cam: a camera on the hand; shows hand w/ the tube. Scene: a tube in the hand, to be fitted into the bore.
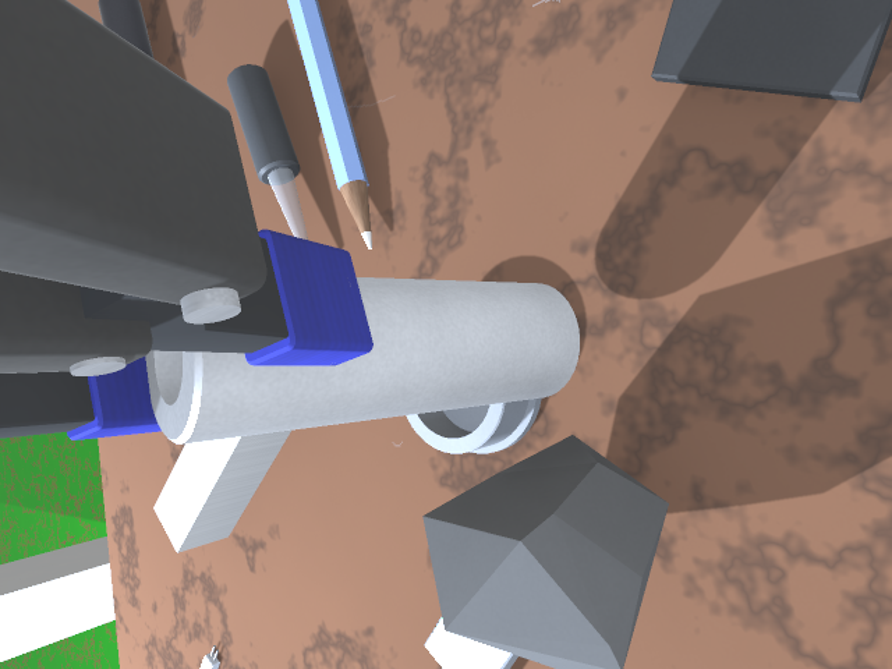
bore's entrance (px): (448, 386)
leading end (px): (535, 340)
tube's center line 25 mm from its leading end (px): (450, 344)
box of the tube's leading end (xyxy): [496, 283, 579, 397]
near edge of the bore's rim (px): (491, 381)
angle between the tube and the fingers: 24 degrees
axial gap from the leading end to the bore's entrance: 6 mm
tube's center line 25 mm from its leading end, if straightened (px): (470, 345)
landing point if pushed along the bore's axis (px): (547, 339)
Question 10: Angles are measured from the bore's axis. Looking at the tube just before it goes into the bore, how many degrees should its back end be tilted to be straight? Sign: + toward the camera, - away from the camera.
+13°
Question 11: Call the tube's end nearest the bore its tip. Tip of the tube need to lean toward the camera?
No
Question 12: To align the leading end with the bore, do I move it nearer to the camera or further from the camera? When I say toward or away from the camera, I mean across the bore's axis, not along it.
further
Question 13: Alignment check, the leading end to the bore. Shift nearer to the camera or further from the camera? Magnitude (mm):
31 mm further
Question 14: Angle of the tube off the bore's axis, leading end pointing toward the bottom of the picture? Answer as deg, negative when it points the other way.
2
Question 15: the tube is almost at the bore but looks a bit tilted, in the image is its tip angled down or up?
its tip is angled down.
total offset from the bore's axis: 32 mm
